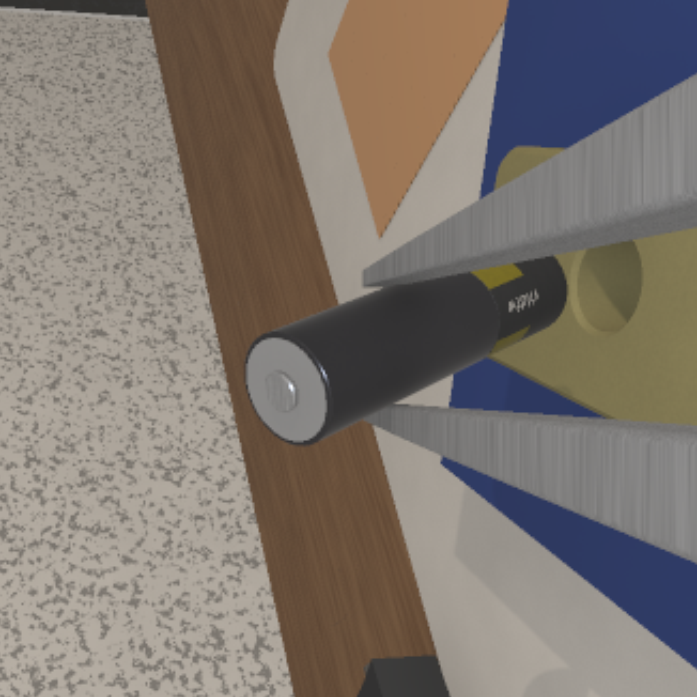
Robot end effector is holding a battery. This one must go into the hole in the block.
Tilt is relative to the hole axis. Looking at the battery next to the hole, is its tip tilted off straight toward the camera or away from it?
Its tip is tilted off away from the camera.

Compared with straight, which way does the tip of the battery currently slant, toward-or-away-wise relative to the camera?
Away from the camera

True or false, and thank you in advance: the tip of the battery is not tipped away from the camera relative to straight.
False

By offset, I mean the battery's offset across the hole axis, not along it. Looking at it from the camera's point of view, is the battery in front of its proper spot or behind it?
behind

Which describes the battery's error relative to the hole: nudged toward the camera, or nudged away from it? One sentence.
It's nudged away from the camera.

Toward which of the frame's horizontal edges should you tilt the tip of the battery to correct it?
Toward the bottom edge

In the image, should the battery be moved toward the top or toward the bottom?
Top
